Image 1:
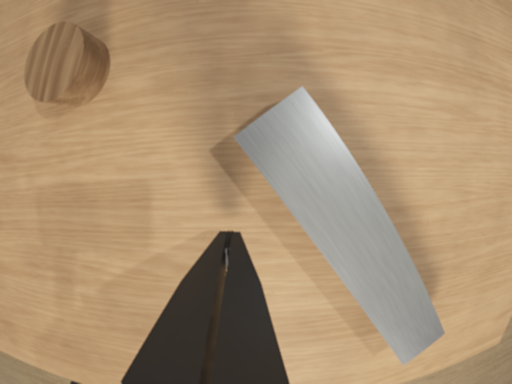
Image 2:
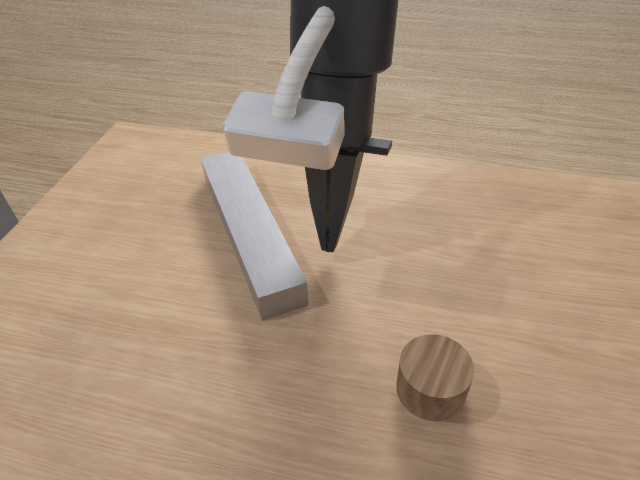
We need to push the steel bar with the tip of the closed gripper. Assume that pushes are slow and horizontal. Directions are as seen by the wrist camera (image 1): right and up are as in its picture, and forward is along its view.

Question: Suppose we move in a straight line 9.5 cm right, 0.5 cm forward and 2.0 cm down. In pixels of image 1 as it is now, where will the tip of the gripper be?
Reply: (381, 264)

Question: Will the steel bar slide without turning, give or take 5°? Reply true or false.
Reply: true

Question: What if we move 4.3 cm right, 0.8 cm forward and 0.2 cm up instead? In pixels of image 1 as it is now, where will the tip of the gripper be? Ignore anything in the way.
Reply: (304, 232)
